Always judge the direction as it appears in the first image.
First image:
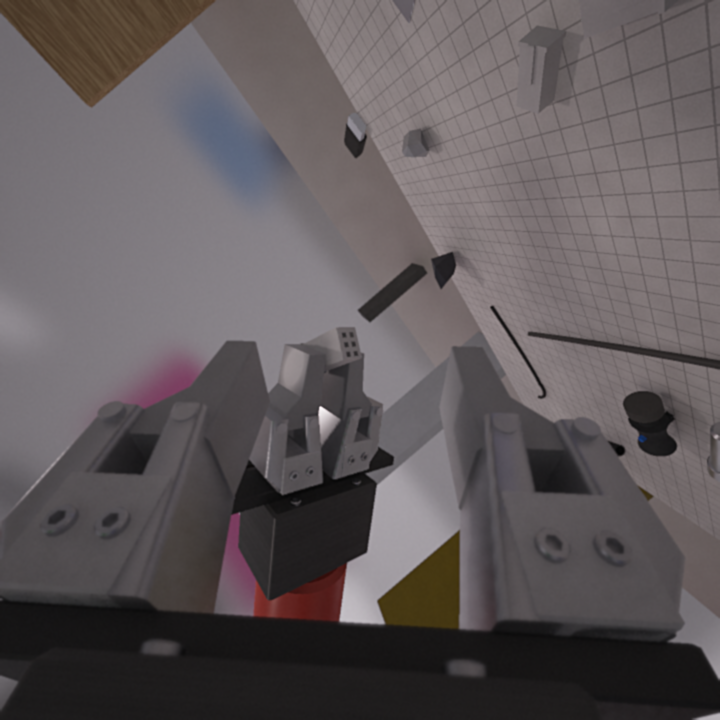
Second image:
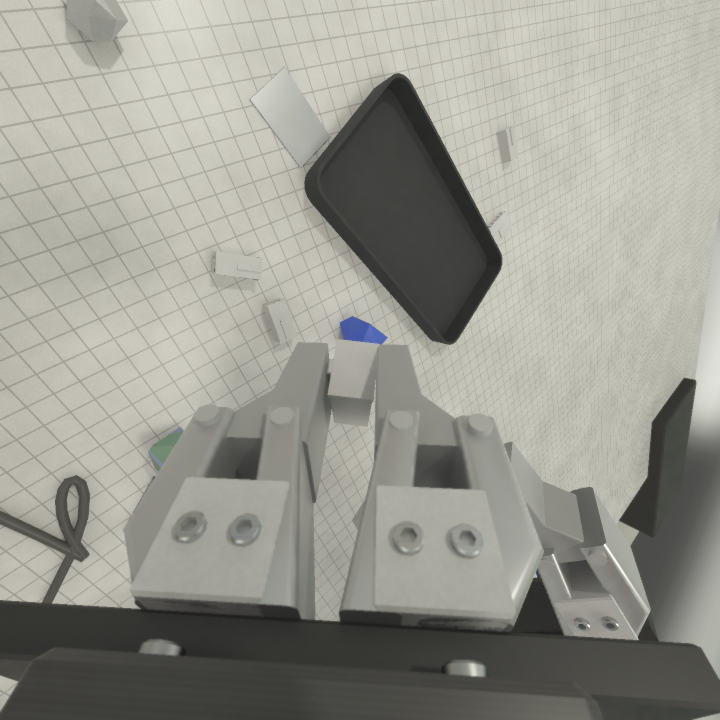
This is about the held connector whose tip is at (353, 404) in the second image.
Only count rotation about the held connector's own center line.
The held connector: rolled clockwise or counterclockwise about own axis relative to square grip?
counterclockwise
